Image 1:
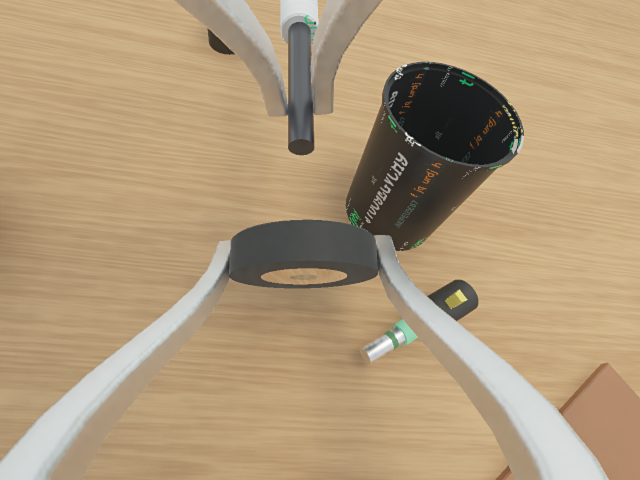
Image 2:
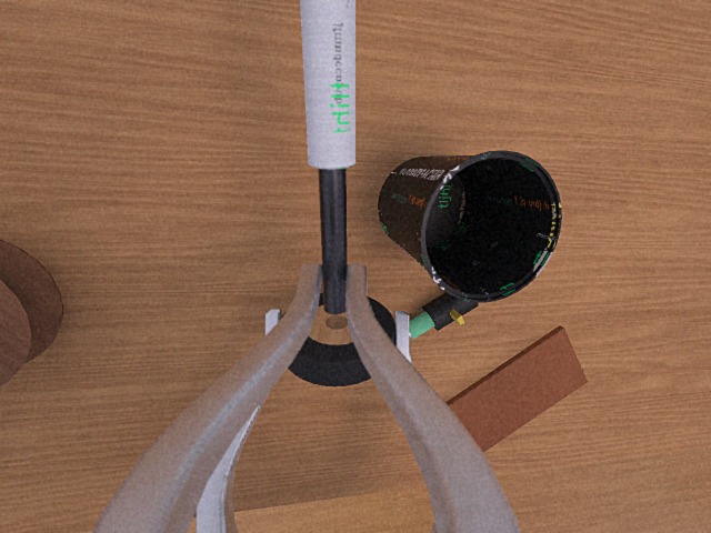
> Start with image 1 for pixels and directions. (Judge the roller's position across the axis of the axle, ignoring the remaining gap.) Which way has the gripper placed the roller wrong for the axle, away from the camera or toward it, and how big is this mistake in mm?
Away from the camera, 26.2 mm.
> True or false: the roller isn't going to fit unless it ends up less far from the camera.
True
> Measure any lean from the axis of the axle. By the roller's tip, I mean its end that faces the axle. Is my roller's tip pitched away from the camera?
No.
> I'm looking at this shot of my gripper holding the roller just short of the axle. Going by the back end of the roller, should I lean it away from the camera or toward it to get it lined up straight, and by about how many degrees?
Toward the camera, 4°
